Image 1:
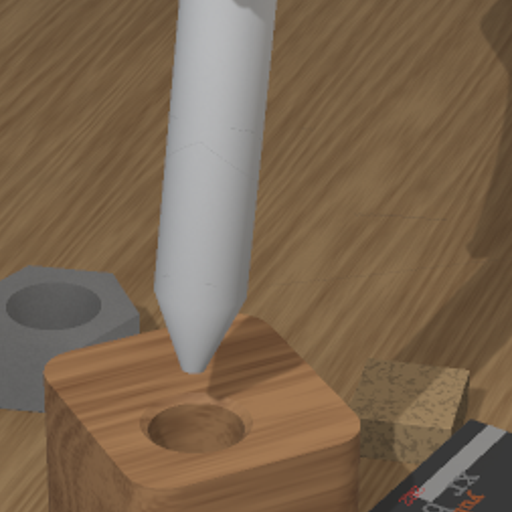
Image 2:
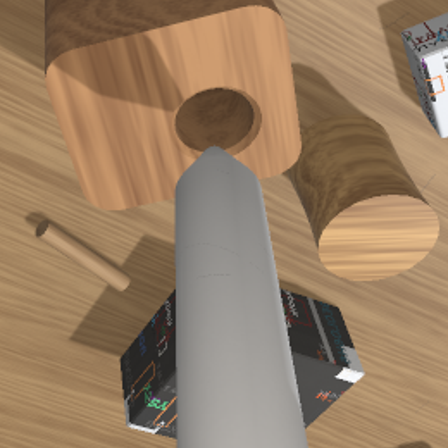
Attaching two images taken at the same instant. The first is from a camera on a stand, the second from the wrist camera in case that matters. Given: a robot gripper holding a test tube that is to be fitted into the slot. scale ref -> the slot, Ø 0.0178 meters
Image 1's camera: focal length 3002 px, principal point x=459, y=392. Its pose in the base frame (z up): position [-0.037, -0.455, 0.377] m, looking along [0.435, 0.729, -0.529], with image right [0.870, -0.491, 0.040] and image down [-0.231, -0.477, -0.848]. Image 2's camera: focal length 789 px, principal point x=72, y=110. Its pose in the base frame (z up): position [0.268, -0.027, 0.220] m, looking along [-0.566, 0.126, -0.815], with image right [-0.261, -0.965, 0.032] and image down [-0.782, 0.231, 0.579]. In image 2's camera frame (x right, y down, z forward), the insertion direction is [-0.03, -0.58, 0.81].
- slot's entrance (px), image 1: x=196, y=422
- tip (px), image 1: x=192, y=369
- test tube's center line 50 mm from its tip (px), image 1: x=217, y=106
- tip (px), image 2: x=214, y=154
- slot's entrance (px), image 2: x=215, y=124
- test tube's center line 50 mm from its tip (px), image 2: x=229, y=322
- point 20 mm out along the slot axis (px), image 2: x=233, y=184
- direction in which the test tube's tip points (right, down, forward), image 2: [0.11, -0.47, 0.87]
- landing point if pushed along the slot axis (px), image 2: x=206, y=125
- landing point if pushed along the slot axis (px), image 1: x=193, y=416
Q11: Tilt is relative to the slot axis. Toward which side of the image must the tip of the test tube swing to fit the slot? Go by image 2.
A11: Left
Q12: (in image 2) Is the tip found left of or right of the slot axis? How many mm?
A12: left, 2 mm
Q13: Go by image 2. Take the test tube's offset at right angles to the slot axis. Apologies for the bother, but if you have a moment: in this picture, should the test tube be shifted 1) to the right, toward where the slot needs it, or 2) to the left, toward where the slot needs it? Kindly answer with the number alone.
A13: 1
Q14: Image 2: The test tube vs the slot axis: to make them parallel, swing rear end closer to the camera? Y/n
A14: no
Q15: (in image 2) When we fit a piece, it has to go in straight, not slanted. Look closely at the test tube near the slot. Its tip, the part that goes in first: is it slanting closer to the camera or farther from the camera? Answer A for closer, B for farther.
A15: B
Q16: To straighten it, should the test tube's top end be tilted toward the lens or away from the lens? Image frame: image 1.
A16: Toward the lens, 9 degrees.
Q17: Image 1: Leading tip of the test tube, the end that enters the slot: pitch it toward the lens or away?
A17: Away
